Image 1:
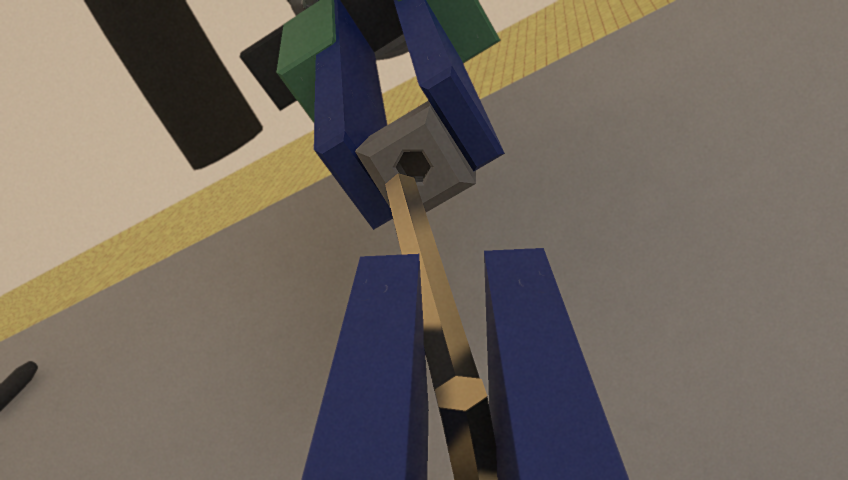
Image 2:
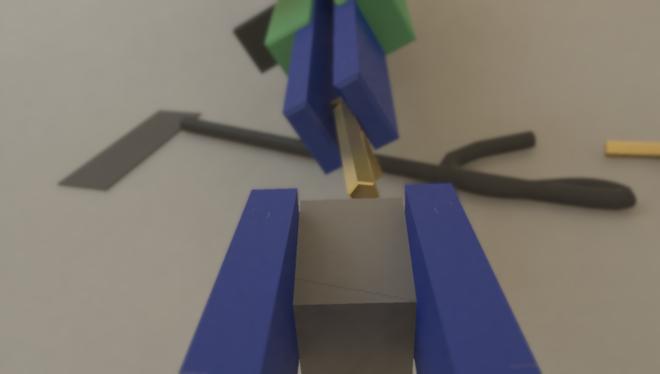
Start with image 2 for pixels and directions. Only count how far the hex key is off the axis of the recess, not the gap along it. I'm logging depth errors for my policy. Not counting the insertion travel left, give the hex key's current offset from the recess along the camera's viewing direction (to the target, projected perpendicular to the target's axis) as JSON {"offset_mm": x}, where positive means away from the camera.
{"offset_mm": 1.0}
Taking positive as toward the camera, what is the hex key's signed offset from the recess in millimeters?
-1.0 mm
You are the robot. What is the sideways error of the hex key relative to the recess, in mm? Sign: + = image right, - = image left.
+2.2 mm
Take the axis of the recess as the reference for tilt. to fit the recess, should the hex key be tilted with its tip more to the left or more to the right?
left
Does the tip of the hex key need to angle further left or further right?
Further left
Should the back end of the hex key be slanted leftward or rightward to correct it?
It should be slanted rightward.
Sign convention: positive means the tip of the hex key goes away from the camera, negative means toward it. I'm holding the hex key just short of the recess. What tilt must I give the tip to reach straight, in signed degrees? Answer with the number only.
16
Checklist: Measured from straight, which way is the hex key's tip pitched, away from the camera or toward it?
The tip is pitched 16° toward the camera.
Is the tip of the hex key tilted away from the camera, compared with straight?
No
